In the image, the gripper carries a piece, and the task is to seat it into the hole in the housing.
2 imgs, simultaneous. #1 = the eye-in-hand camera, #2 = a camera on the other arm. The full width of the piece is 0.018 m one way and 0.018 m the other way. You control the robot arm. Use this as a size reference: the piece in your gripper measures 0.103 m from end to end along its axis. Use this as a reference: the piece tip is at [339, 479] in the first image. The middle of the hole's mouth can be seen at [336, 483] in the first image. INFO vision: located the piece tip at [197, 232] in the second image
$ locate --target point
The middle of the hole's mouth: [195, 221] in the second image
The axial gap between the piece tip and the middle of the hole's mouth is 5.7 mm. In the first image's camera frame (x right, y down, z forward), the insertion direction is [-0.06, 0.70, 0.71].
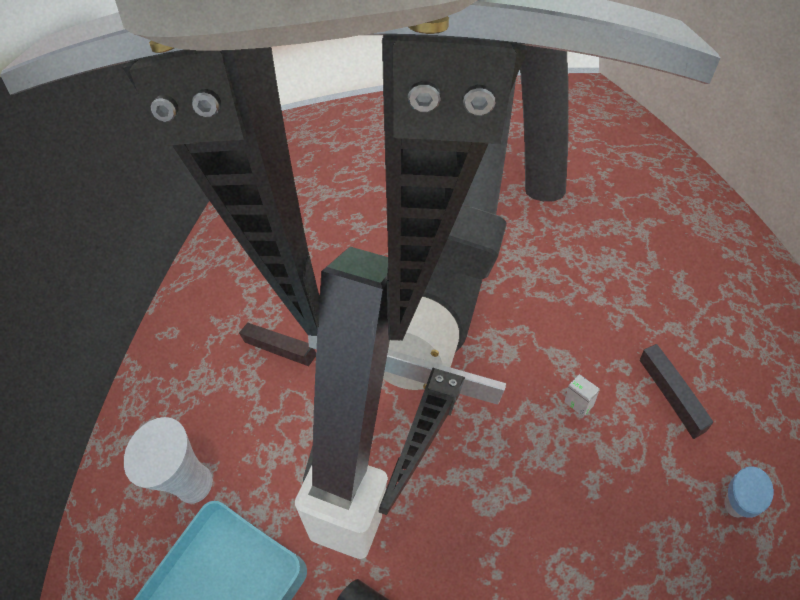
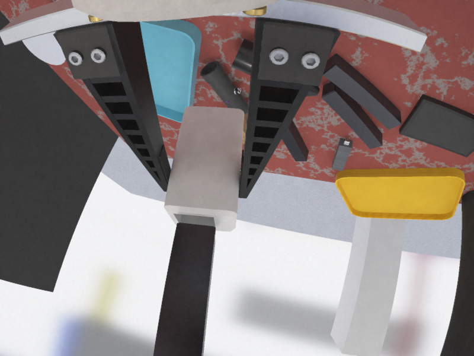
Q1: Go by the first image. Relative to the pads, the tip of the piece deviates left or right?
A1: left
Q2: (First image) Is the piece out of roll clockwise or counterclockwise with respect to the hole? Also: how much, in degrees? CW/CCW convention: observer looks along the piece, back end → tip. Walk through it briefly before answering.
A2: Across its tip, its midline runs from [323, 472] to [356, 486]
Matched to the hole, that would run from [322, 473] to [356, 485]
So it's rolled about 2° clockwise
=> clockwise, 2 degrees
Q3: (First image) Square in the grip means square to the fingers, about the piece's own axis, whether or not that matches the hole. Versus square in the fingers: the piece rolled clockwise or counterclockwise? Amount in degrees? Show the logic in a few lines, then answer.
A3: Across its tip, its midline runs from [323, 472] to [356, 486]
Square in the fingers, that would run from [321, 476] to [357, 482]
So it's rolled about 16° clockwise
=> clockwise, 16 degrees
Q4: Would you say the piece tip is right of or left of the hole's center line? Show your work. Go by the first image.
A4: Tip at [339, 479], hole at [336, 483]
Gap along the axis ≈ 5.7 mm
Pushed straight in, it lands at [340, 484]
Its miss has a component of 3.9 px right
Scale that way ≈ 2.26 px/mm
Offset = 3.9 / 2.26 = 1.7 mm
=> right
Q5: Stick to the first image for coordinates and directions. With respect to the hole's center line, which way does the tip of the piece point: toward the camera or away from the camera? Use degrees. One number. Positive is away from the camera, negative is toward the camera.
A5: -12
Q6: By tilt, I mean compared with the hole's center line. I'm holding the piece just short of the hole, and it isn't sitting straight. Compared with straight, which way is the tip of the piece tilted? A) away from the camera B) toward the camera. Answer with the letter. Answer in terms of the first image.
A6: B
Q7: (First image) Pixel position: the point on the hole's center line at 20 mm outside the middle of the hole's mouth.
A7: [333, 466]
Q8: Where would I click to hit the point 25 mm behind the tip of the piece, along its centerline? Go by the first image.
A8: [343, 443]
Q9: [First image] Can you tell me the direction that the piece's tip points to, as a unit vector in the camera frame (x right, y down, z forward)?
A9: [-0.14, 0.84, 0.52]
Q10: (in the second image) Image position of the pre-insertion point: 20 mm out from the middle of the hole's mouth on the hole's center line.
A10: [190, 260]
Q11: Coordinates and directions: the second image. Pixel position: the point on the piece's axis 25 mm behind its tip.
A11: [190, 280]
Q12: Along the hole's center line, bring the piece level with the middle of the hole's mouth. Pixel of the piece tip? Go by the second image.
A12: [198, 221]
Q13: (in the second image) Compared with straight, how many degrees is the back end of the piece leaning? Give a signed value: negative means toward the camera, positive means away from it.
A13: -14°
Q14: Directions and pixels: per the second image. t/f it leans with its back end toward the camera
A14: true
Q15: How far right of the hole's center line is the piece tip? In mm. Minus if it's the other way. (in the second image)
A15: 1.6
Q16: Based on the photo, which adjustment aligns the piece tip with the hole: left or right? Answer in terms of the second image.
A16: left
